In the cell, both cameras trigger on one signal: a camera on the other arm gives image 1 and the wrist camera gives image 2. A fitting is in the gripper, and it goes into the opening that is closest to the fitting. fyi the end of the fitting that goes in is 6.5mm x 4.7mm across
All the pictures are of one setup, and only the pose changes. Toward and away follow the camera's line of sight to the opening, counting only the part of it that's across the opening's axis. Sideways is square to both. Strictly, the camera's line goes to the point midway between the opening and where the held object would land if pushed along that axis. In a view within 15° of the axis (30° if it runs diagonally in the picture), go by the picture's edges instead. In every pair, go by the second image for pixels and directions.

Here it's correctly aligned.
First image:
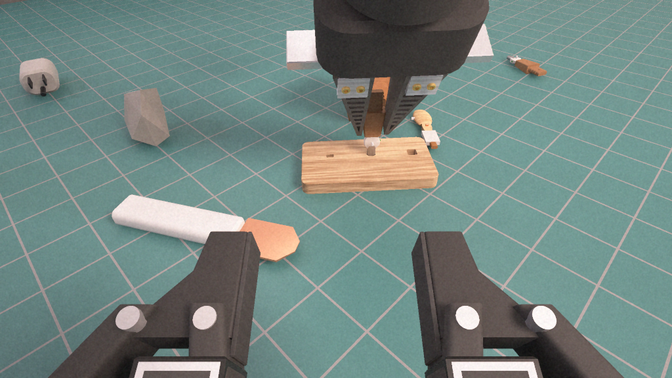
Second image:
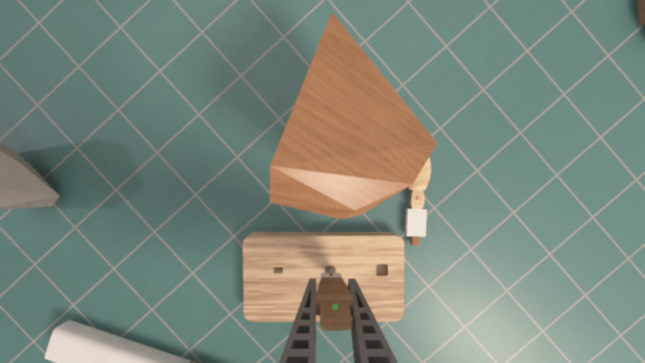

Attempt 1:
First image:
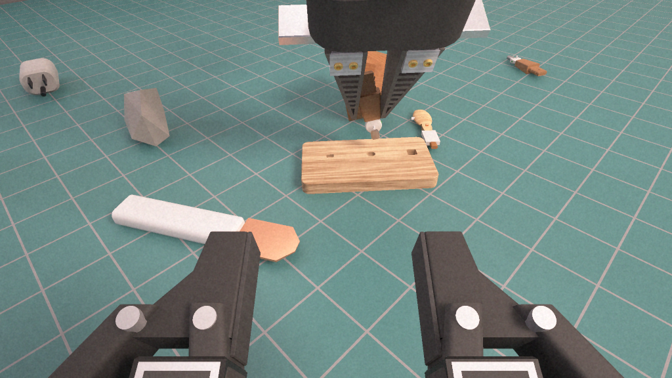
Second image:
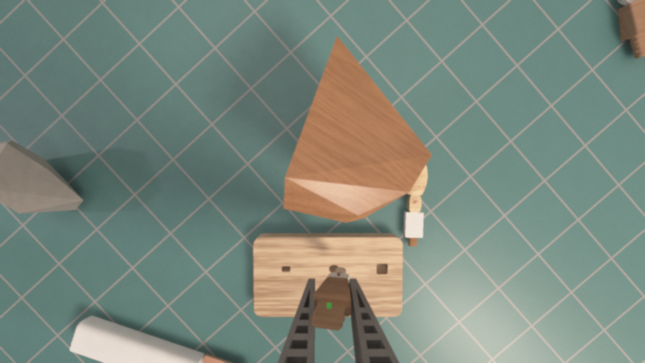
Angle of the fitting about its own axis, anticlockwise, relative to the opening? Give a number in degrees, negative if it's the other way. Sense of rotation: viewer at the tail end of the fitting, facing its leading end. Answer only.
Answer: 0.0
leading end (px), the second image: (341, 270)
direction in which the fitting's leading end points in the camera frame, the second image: [0.20, -0.03, 0.98]

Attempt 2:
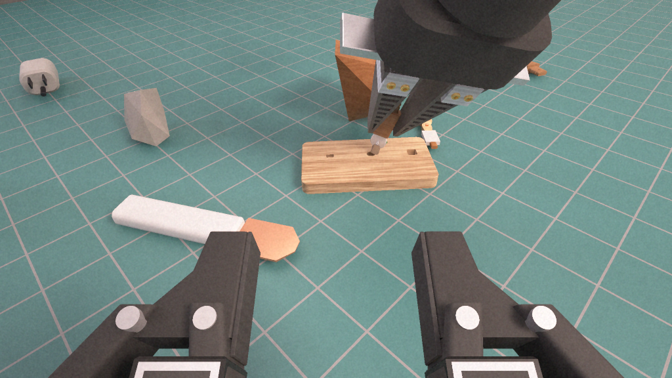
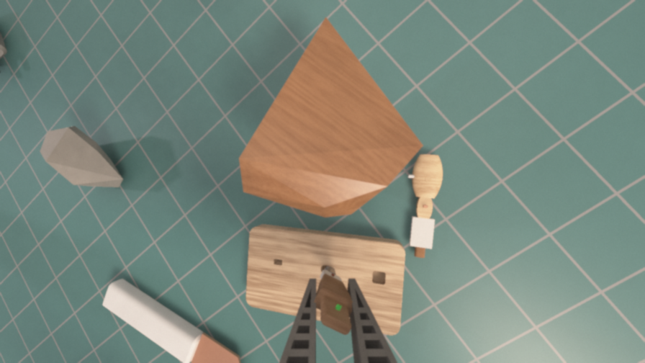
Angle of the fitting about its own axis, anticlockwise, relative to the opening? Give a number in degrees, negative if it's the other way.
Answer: -22.6
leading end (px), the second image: (329, 270)
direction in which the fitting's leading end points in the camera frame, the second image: [0.00, -0.03, 1.00]

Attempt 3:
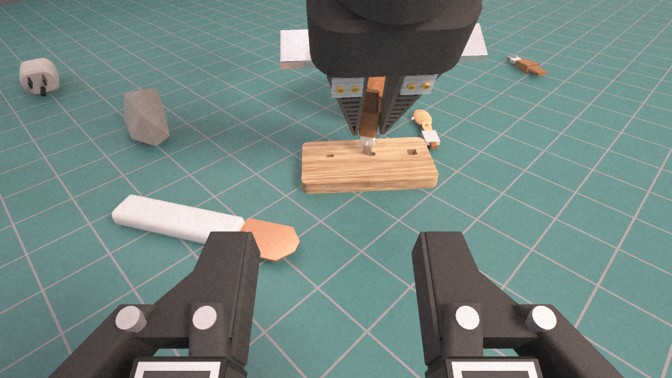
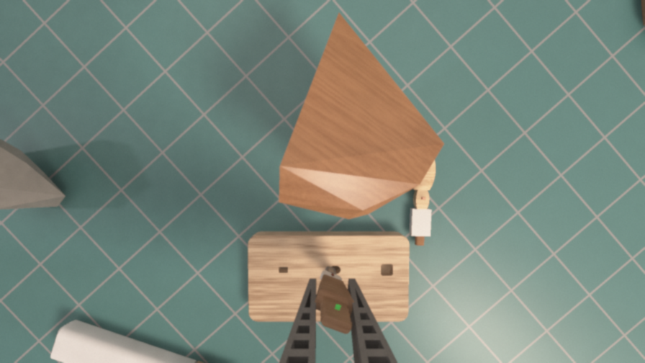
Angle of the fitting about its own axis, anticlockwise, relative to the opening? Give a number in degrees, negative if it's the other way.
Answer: -20.6
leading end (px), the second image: (330, 270)
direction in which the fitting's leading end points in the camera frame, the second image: [0.00, -0.03, 1.00]

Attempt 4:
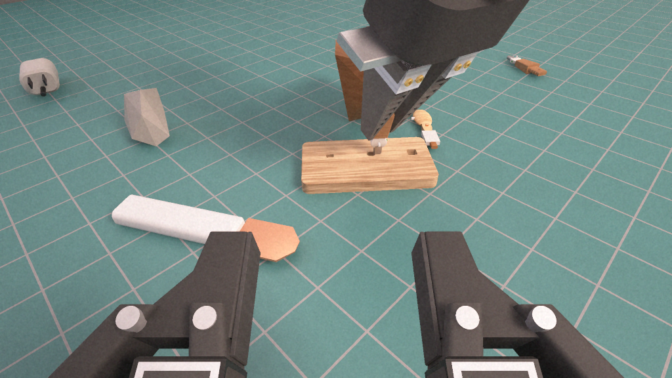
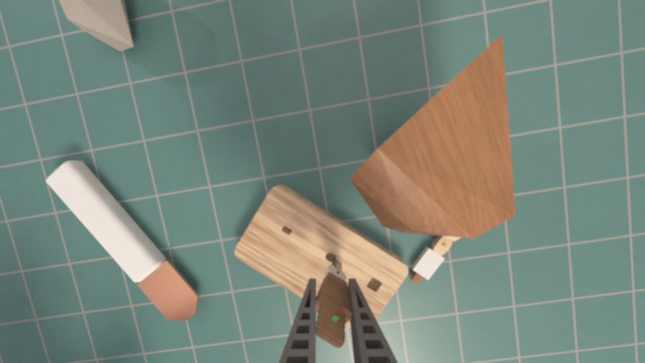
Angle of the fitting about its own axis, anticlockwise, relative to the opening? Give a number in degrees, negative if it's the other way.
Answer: 0.4
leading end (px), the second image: (336, 263)
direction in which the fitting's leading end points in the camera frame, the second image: [0.13, -0.23, 0.96]
